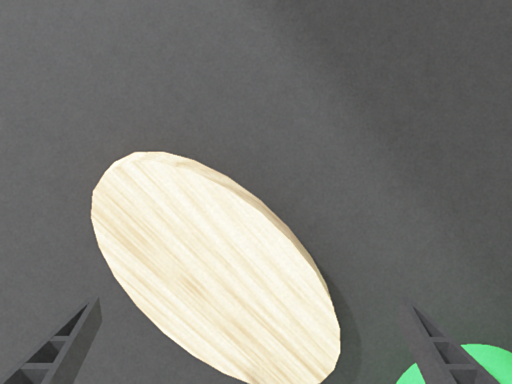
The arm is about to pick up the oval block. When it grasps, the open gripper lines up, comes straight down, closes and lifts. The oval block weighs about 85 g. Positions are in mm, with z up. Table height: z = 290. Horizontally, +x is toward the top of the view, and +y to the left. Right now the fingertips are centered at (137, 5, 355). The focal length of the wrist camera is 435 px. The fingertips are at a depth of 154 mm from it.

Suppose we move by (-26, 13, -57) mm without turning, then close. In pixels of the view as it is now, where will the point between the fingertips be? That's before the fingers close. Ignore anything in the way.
(224, 281)

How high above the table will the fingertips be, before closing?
8 mm

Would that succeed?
Yes

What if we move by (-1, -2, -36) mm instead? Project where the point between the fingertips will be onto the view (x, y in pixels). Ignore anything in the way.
(256, 259)
